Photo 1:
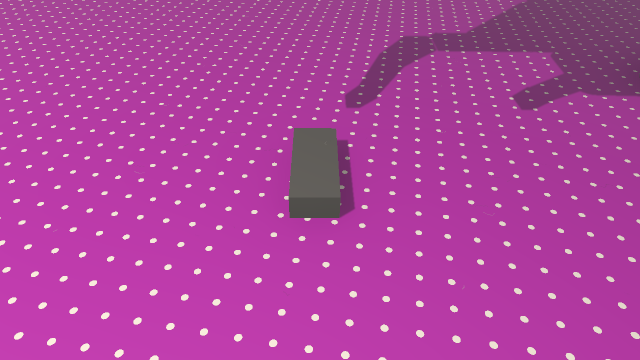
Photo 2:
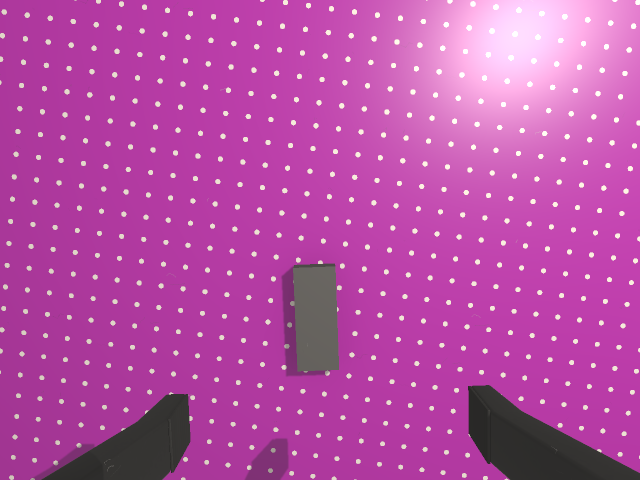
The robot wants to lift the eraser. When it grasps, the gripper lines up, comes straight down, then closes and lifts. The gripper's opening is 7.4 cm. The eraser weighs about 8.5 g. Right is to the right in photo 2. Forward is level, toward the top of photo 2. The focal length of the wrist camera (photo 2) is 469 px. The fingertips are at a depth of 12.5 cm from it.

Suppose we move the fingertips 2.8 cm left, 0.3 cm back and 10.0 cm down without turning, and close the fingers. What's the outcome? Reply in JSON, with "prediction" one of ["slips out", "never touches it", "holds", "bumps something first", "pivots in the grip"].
{"prediction": "holds"}

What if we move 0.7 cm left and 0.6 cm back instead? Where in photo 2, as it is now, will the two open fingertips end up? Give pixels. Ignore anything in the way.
(164, 438) and (442, 430)

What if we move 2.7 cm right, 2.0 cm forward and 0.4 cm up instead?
(291, 351) and (584, 342)

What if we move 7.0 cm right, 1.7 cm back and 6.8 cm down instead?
(406, 383) and (586, 378)

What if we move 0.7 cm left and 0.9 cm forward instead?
(161, 384) and (441, 376)
